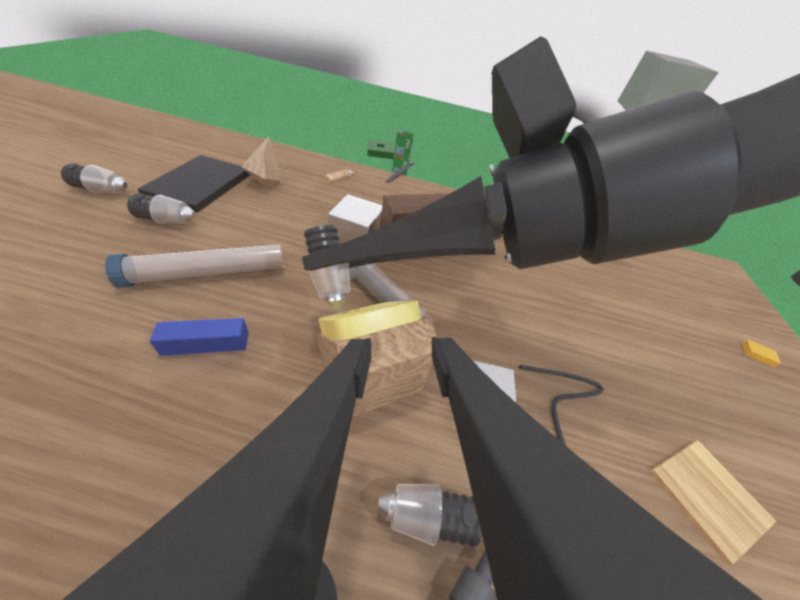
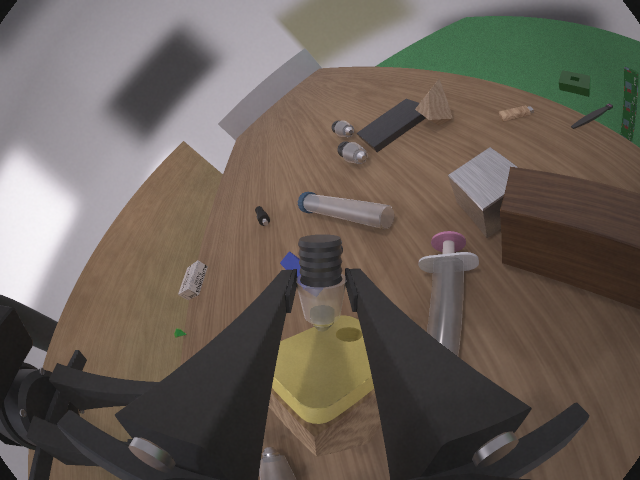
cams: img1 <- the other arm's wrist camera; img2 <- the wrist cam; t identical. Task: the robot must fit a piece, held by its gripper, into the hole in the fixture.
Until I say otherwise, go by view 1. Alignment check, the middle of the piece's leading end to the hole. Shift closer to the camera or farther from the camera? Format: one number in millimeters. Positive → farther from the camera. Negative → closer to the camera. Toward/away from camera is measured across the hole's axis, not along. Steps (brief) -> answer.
View 1: tip at (338, 308), hole at (349, 311)
View 2: tip at (322, 328), hole at (349, 334)
Let g be the gap along the axis, d the offset away from view 1's camera, and s the offset to the right in view 1
s ≈ -6.6 mm
In view 1 it looks 3.9 mm out along the axis: 1.0 g + 0.05 d = 3.9
In view 2 it looks -14.3 mm across the axis (right is positive): 0.82 d + 0.57 s = -14.3
Solving: g = 4.5 mm, d = -12.9 mm
Answer: 12.9

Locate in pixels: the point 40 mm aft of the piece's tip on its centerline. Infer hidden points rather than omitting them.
(323, 245)

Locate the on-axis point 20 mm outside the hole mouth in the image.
(343, 282)

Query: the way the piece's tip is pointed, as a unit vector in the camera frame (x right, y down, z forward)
[0.21, 0.98, 0.05]

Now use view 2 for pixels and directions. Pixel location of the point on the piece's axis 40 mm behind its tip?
(320, 258)

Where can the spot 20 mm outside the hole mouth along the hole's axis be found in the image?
(349, 302)

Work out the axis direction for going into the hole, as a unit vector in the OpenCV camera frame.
[0.03, 0.98, 0.20]

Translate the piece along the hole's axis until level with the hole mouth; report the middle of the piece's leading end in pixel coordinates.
(323, 335)

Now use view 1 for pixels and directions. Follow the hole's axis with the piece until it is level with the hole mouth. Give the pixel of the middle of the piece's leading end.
(339, 315)

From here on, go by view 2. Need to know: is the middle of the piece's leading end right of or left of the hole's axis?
Left

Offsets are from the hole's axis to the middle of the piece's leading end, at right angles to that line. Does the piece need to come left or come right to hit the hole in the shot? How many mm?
Right, 14.4 mm
